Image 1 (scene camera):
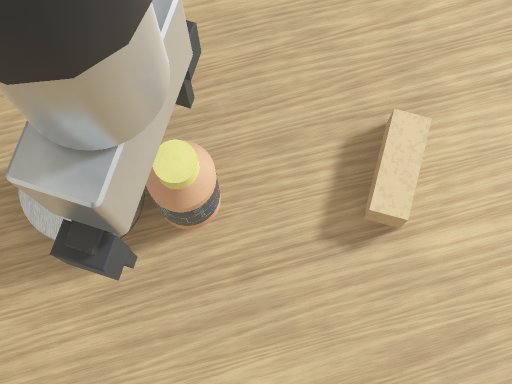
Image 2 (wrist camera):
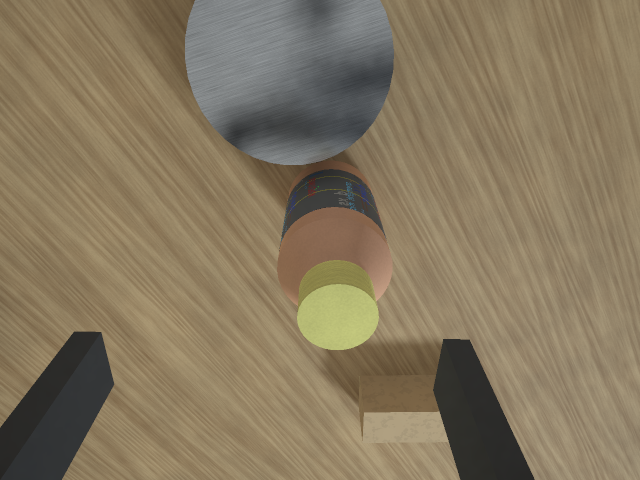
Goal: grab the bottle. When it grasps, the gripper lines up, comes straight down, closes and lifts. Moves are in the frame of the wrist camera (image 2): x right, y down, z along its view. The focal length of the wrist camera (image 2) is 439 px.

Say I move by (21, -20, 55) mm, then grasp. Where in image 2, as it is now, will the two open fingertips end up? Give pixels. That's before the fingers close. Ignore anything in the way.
(227, 270) and (452, 275)

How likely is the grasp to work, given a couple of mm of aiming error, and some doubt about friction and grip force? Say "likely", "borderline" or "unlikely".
likely
